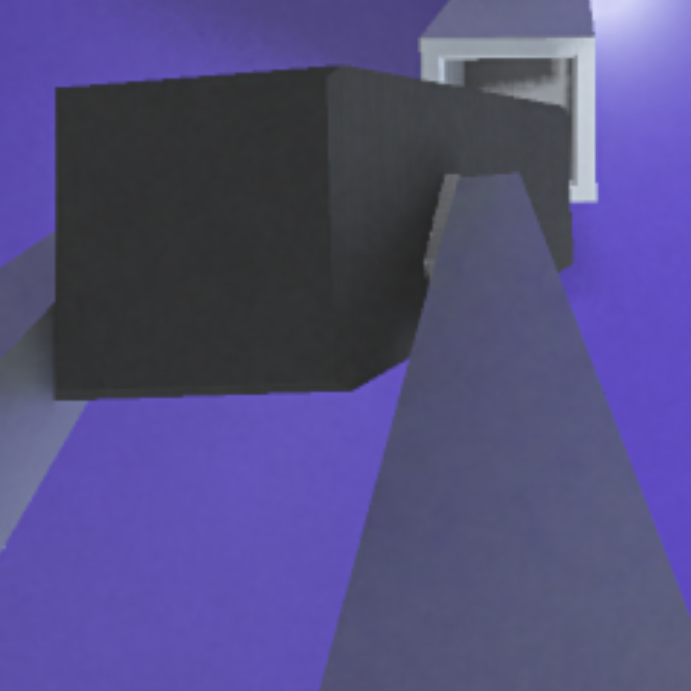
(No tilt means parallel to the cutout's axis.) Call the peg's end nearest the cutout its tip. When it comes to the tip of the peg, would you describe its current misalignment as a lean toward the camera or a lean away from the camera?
Away

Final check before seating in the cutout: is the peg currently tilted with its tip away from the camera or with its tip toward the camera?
It is tilted with its tip 14° away from the camera.

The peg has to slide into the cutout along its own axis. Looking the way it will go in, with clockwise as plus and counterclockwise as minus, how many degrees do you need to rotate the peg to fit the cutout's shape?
+4°

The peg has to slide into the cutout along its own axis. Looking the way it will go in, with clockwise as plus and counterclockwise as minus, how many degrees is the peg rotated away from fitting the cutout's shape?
-4°

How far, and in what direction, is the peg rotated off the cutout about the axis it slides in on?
4 degrees counterclockwise

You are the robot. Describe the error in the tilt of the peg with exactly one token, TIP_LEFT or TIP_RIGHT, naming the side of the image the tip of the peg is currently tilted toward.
TIP_RIGHT
